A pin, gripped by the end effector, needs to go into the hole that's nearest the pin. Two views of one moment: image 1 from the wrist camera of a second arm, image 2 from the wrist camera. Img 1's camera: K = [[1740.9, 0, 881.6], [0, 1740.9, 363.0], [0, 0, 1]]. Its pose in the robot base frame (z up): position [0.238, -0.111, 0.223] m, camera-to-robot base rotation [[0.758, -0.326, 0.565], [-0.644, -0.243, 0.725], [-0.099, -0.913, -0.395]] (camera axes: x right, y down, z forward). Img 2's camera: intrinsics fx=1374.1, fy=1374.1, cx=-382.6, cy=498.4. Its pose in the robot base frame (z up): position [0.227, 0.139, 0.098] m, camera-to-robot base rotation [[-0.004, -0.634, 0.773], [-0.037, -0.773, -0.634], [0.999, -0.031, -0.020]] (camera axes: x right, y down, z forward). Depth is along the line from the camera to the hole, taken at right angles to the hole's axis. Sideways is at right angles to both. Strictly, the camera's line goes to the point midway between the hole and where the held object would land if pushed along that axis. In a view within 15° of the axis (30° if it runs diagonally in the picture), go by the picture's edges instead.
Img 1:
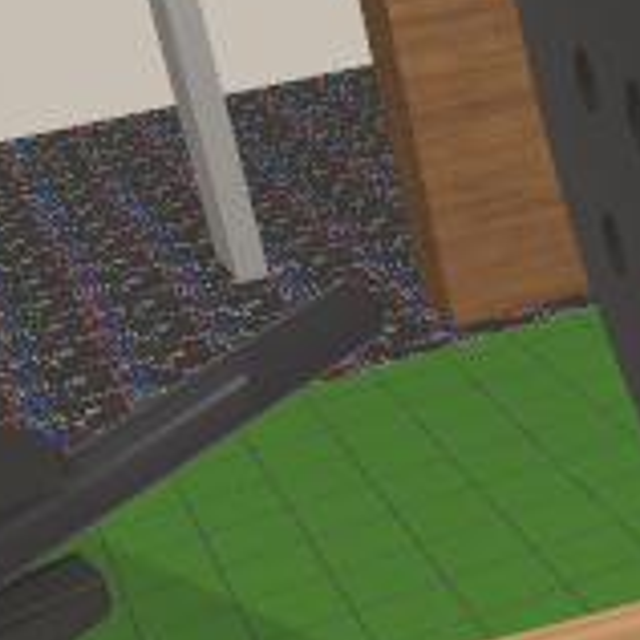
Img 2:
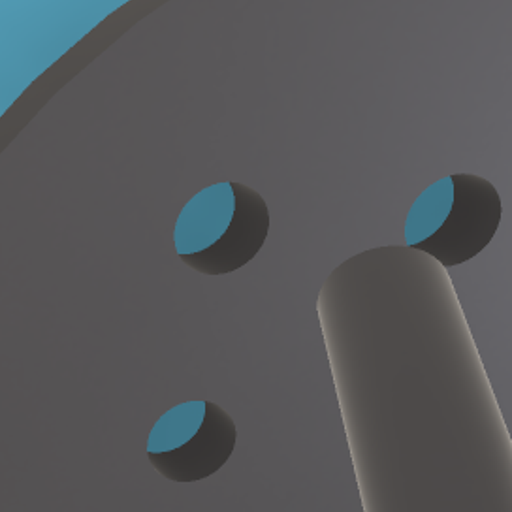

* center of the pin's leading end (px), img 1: (370, 302)
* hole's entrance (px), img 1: (613, 244)
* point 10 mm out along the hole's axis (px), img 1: (537, 262)
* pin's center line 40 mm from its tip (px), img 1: (73, 493)
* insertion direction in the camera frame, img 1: [0.90, -0.25, 0.35]
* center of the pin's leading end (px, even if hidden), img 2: (380, 290)
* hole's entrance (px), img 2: (221, 228)
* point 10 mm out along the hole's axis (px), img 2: (267, 254)
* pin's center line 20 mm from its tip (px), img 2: (431, 457)
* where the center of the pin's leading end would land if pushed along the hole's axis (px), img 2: (214, 202)
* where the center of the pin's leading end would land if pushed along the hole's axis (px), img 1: (609, 246)

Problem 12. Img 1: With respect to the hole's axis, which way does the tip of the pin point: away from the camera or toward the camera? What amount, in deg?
away, 10°

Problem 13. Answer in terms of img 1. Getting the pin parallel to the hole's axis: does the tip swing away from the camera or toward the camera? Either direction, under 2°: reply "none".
toward

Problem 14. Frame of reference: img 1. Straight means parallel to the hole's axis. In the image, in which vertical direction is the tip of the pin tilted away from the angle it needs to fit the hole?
Up

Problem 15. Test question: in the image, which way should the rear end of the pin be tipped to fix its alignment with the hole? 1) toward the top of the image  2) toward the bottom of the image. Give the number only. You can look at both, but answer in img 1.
1

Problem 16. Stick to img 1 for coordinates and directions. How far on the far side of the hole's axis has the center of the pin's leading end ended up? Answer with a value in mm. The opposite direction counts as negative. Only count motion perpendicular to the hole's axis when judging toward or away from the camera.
3

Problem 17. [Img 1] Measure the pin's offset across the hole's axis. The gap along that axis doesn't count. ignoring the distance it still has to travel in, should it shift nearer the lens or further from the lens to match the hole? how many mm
nearer the lens, 3 mm
